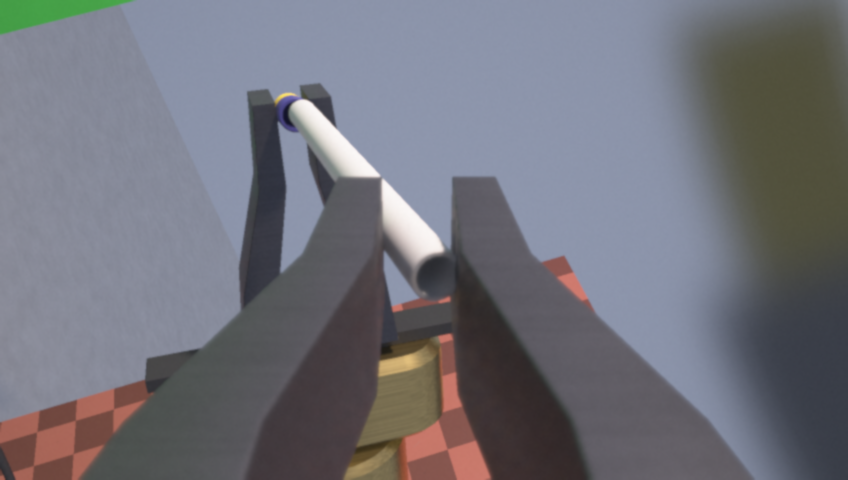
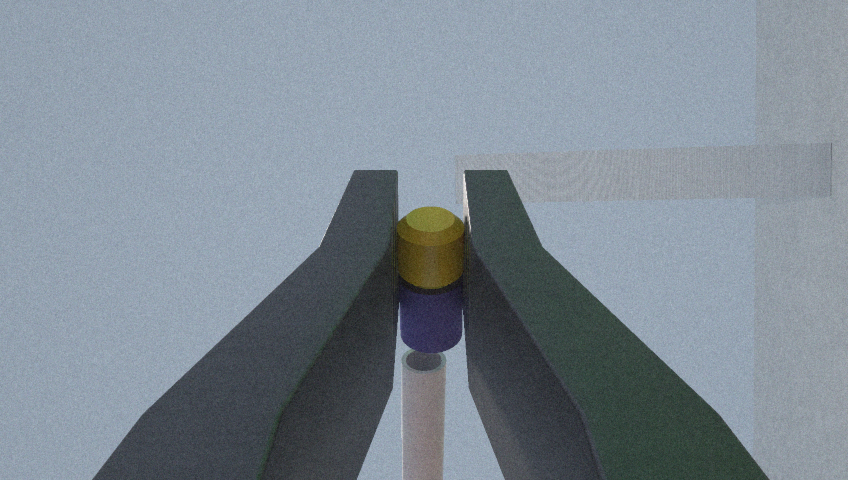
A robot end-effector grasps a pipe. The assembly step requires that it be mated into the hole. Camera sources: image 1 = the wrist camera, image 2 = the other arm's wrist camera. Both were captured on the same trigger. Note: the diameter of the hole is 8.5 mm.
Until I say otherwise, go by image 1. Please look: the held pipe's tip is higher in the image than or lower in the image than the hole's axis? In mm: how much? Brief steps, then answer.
Tip at (302, 113), hole at (296, 115)
Gap along the axis ≈ 6.9 mm
Pushed straight in, it lands at (299, 111)
Its miss has a component of 3.6 px up in the image
Scale that way ≈ 3.21 px/mm
Offset = 3.6 / 3.21 = 1.1 mm
Final answer: Higher, 1.1 mm
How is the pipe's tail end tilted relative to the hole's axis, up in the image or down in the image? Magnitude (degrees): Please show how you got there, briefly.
Tip at (302, 113)
50 mm back along its center line: (332, 149)
If it were straight, that would be at (326, 130)
The difference has a component of 18.7 px down in the image
At about 4.05 px/mm, that's 18.7 / 4.05 = 4.6 mm
Its tail end leans asin(4.6 / 50) = 5° that way, so its tip points up in the image
Final answer: Down, 5°
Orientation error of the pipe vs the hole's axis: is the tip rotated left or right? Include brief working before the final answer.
Tip at (302, 113)
50 mm back along its center line: (332, 149)
If it were straight, that would be at (326, 130)
The difference has a component of 5.5 px right
At about 4.03 px/mm, that's 5.5 / 4.03 = 1.4 mm
Its tail end leans asin(1.4 / 50) = 2° that way, so its tip points left
Final answer: Left
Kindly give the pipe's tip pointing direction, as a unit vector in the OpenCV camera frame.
[-0.30, -0.33, 0.90]
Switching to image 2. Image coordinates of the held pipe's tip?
(423, 359)
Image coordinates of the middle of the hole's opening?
(431, 334)
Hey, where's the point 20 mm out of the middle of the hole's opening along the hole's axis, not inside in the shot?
(431, 414)
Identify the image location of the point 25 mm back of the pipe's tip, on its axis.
(422, 462)
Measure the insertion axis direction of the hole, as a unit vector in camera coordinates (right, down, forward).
[-0.01, -0.83, -0.55]
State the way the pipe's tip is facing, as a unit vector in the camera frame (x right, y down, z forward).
[0.01, -0.88, -0.47]
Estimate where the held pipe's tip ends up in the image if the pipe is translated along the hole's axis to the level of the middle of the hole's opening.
(423, 330)
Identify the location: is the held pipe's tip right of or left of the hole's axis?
Left
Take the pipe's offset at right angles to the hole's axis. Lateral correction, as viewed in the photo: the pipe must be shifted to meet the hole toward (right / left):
Right
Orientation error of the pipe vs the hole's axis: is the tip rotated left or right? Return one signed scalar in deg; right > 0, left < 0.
1
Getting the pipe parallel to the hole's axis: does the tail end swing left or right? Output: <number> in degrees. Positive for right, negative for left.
1
